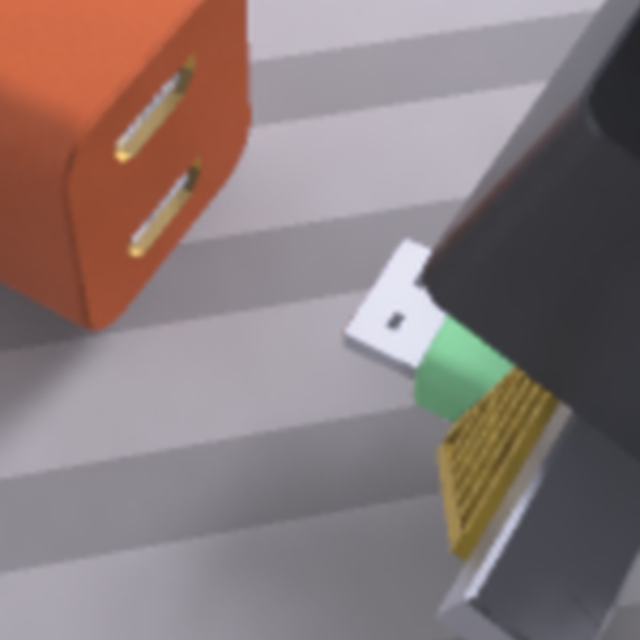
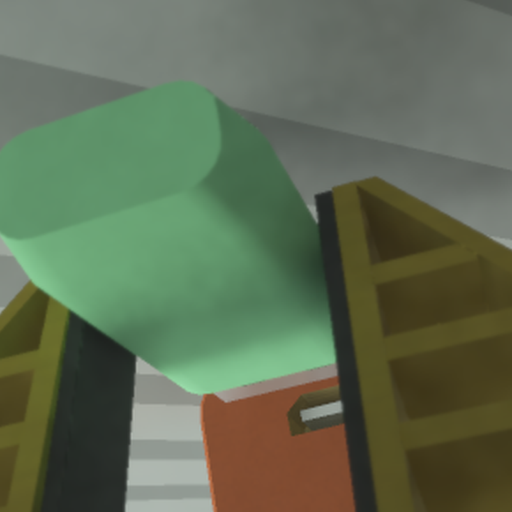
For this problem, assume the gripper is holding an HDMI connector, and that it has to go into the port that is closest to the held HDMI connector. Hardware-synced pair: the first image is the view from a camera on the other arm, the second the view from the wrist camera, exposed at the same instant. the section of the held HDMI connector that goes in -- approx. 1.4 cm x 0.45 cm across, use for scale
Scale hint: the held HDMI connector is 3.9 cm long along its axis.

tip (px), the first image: (372,295)
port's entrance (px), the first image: (167,210)
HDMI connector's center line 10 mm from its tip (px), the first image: (455,334)
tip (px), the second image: (292,363)
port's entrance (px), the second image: (343,403)
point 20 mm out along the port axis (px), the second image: (305,353)
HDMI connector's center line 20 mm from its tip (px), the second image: (219,286)
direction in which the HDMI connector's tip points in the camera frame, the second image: [0.34, 0.37, 0.87]
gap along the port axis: 27 mm
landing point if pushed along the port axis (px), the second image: (348,430)
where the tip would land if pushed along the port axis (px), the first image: (166,191)
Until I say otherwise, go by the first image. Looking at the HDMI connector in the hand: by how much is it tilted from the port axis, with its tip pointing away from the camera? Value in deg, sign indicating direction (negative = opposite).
-1
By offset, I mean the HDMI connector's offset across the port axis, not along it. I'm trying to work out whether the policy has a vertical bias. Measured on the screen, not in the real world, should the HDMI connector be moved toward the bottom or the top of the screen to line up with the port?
Bottom
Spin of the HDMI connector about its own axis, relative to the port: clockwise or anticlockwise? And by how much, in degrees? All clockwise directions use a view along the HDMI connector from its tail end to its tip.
1° clockwise
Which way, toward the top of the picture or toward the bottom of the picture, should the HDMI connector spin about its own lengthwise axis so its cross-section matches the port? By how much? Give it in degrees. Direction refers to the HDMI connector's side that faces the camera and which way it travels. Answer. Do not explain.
1° down
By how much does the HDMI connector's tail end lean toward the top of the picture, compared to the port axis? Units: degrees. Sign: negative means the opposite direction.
2
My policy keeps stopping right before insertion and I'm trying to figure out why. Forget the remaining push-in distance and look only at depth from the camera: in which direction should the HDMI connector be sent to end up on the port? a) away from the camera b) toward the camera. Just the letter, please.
a
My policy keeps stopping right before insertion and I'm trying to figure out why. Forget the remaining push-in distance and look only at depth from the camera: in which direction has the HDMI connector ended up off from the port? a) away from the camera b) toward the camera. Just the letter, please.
b
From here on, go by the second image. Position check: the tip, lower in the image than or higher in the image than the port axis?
lower
